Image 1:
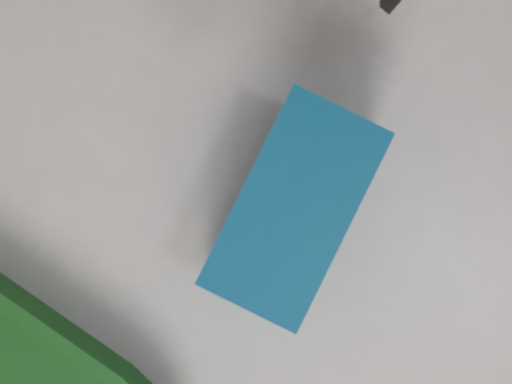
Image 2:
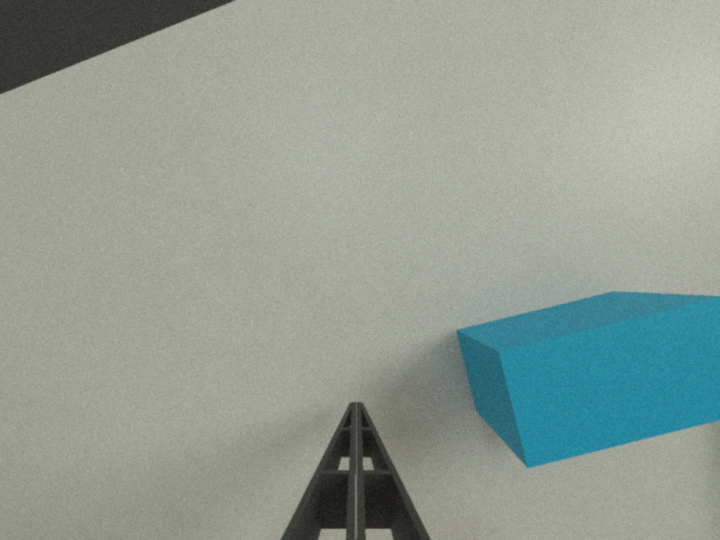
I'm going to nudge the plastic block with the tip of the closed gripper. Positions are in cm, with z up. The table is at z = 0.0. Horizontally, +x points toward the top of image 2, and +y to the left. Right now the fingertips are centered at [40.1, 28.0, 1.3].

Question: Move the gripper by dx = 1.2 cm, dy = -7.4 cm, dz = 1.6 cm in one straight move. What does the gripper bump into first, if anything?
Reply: The plastic block
